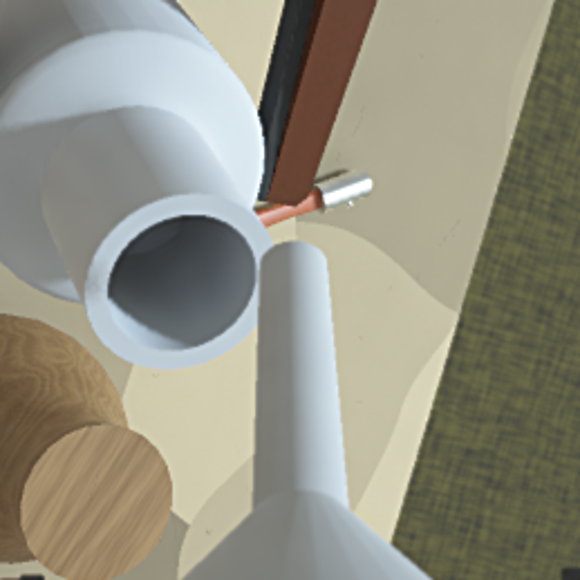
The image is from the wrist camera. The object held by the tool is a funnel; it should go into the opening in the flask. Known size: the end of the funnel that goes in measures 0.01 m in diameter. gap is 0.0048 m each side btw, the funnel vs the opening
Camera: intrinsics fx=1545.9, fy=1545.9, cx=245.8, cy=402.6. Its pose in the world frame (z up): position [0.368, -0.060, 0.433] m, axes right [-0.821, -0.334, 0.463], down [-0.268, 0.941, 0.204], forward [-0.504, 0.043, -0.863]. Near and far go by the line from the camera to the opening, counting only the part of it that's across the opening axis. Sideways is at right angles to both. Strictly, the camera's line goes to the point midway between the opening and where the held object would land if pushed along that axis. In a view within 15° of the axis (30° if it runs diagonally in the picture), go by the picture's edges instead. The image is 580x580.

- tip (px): (293, 265)
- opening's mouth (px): (182, 284)
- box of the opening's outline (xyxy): [107, 214, 256, 350]
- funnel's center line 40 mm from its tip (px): (301, 539)
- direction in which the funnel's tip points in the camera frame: [0.00, -0.75, 0.66]
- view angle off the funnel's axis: 43°
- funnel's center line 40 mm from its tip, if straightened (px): (426, 459)
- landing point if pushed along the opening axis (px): (259, 217)

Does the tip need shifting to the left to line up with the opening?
yes

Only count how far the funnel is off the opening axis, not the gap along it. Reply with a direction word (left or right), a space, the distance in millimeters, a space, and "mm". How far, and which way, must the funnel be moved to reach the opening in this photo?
left 12.6 mm

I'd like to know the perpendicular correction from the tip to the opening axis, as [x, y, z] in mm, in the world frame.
[4.7, 11.0, -4.5]

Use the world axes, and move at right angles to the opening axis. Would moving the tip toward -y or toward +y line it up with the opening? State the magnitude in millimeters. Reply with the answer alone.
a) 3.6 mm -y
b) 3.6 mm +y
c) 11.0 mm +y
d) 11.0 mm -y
c

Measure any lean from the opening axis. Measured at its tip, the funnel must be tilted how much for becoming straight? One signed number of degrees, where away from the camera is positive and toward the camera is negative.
+5°

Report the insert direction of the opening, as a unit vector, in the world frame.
[0.00, -0.38, -0.93]

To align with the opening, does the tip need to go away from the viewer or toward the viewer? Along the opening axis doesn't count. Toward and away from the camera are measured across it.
away
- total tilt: 22°
